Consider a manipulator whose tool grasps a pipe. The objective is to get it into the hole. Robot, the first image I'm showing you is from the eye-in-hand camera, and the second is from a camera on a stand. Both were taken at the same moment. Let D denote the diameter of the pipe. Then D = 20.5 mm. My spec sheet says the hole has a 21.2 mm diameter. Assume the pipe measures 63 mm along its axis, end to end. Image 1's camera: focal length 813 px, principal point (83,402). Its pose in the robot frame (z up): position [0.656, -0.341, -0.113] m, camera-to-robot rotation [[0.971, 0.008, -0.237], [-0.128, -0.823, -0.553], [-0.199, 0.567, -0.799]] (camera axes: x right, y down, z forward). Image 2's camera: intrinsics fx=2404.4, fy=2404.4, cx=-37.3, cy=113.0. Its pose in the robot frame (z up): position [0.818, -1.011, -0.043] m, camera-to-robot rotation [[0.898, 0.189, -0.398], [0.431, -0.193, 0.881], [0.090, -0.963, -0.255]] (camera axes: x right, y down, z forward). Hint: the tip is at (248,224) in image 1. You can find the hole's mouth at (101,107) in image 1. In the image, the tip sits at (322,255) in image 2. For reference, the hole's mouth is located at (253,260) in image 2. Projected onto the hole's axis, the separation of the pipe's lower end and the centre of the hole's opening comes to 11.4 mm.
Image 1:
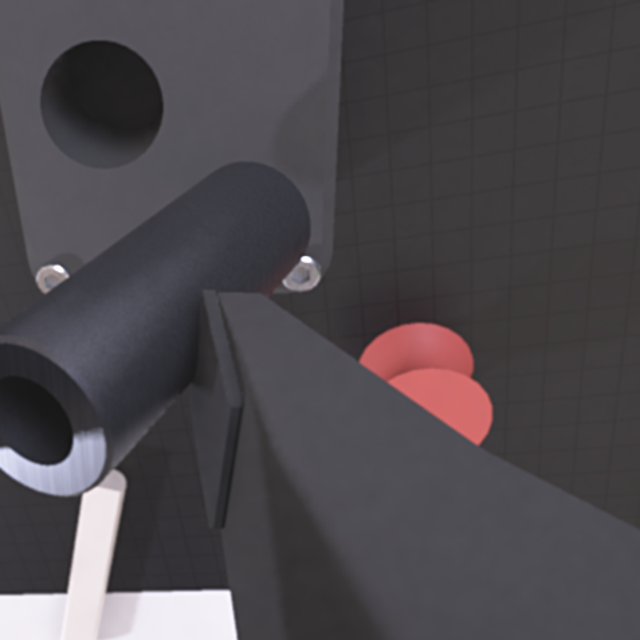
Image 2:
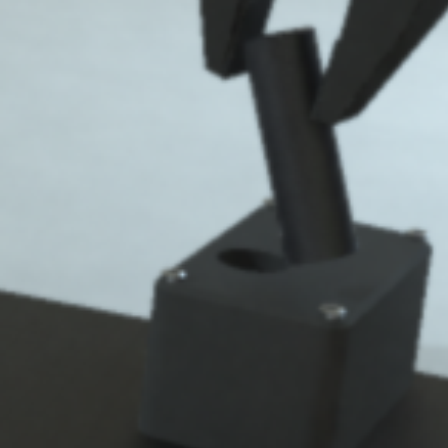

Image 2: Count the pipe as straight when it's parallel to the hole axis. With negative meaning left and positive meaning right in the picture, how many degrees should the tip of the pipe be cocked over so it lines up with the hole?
-18°
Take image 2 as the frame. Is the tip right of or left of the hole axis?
Right
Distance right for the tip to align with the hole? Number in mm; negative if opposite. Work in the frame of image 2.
-18.9
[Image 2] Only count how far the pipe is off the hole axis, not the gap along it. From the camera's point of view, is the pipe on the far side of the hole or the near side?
The near side
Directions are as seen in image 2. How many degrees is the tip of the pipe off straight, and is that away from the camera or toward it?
8°, toward the camera
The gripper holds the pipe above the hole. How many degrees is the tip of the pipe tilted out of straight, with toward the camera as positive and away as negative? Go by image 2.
+8°
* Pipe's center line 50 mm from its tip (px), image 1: (89,368)
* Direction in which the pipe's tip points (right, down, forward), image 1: [0.52, -0.50, 0.69]
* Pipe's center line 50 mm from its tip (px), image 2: (286,78)
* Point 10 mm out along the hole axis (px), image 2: (257,227)
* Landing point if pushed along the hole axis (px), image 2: (316,295)
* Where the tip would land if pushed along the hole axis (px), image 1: (251,198)
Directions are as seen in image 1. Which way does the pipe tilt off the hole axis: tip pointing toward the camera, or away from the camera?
Toward
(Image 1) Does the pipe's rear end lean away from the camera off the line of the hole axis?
Yes
